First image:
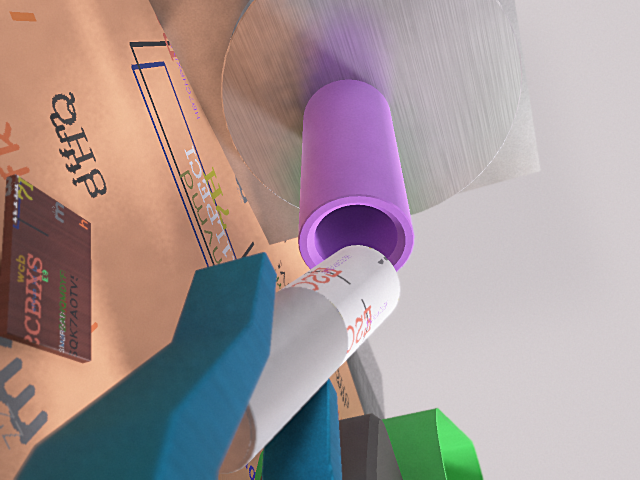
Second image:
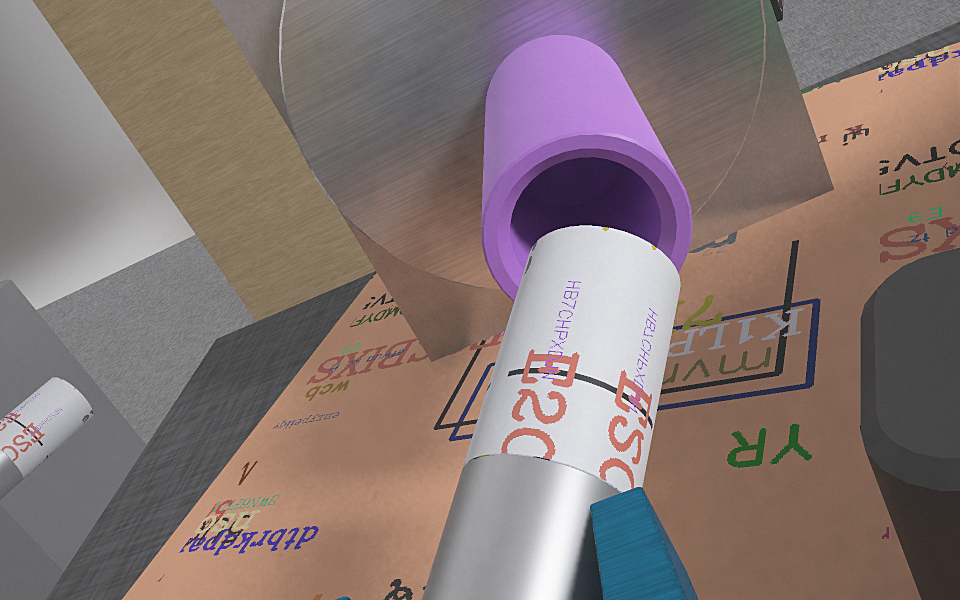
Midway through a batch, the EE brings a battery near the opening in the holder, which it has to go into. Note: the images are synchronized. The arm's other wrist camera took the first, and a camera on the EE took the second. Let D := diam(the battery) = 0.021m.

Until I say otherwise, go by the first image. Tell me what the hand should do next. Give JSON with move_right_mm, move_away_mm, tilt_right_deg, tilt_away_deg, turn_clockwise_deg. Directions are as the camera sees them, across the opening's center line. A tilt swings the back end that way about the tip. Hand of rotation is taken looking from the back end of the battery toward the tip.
{"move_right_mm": -0.7, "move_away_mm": -1.0, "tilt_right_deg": 24, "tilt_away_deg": 23, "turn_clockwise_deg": 0}
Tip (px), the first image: x=361, y=283
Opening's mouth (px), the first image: x=356, y=243
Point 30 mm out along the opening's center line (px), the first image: x=361, y=320
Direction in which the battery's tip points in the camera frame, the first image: [0.43, -0.26, 0.86]
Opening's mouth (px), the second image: x=586, y=234
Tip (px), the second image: x=603, y=273
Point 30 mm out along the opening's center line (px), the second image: x=608, y=330
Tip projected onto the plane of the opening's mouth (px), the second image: x=592, y=229
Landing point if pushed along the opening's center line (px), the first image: x=358, y=246
